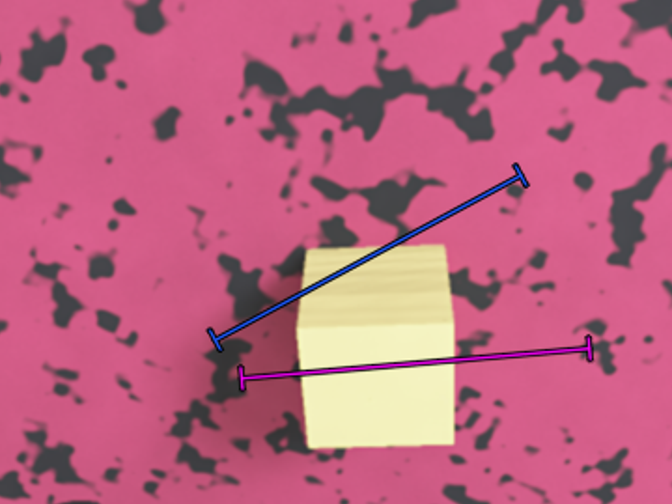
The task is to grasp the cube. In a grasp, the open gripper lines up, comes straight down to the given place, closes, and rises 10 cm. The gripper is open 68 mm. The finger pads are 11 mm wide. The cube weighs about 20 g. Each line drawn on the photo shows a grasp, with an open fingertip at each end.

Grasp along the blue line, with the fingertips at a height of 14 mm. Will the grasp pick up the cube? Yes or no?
No
